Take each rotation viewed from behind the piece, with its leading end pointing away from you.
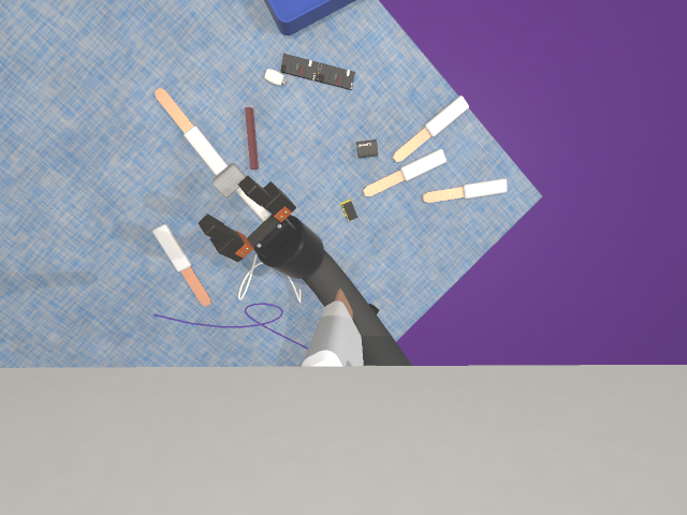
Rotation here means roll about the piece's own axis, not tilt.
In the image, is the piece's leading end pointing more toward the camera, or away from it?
away
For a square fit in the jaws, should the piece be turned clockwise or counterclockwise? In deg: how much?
clockwise, 28°
